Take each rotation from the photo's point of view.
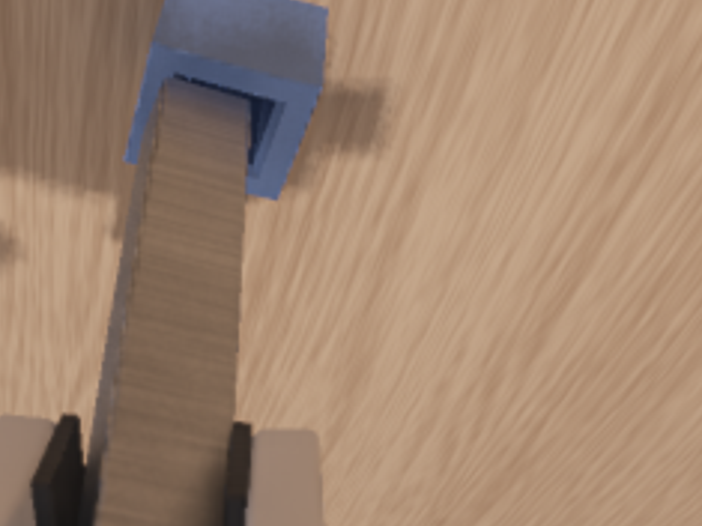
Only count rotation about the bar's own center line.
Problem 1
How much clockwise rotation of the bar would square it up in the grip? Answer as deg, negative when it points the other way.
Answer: -20

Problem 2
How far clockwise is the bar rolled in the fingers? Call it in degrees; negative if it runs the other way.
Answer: +20
